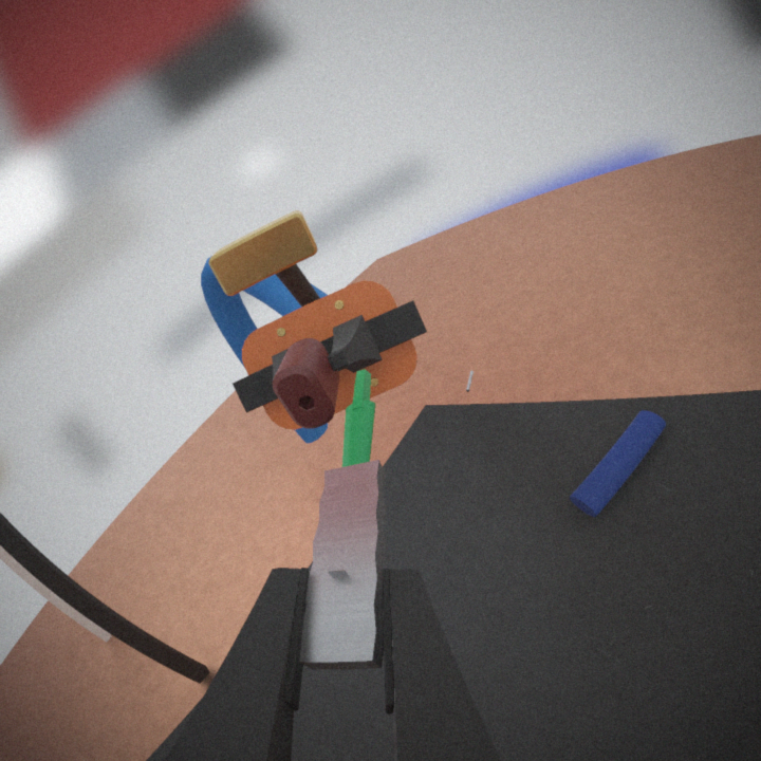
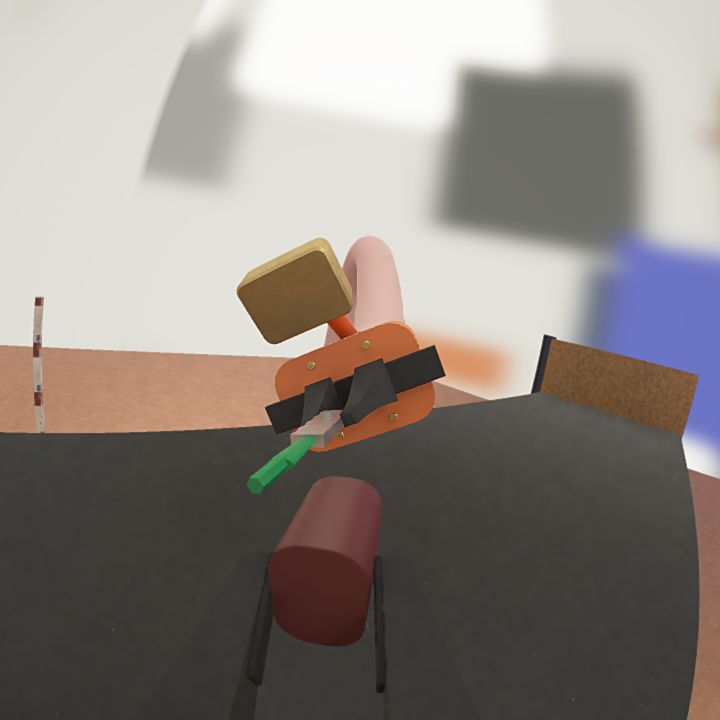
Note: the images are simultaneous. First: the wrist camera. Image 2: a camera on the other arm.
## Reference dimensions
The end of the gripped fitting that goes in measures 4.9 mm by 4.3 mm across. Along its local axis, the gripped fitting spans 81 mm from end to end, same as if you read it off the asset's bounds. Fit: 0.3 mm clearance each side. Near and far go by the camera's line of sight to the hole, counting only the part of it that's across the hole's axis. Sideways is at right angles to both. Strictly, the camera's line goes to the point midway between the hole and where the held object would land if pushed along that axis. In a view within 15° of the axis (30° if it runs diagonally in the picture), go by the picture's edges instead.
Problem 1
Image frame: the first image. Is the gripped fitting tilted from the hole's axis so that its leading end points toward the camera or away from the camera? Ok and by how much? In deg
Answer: Toward, 5°
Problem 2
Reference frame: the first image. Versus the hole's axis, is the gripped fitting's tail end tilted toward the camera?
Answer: No
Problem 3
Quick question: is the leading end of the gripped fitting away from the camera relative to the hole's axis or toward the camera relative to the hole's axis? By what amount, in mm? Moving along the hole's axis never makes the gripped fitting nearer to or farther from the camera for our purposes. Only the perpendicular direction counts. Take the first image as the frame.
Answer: Toward, 16.3 mm
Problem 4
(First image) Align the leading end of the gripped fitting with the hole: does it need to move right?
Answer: No
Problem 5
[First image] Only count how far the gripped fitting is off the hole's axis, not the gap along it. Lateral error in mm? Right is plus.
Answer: 15.7 mm
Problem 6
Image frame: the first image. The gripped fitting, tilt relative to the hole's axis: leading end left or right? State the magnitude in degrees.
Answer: Right, 1°
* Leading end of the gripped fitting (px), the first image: (363, 375)
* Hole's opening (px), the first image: (306, 403)
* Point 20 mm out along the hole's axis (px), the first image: (296, 439)
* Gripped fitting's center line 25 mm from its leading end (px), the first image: (358, 429)
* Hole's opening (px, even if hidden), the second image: (340, 524)
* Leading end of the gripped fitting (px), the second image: (254, 485)
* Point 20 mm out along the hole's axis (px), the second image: (354, 484)
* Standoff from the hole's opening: 5.3 mm
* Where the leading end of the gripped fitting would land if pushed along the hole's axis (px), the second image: (246, 495)
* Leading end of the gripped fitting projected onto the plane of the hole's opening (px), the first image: (363, 368)
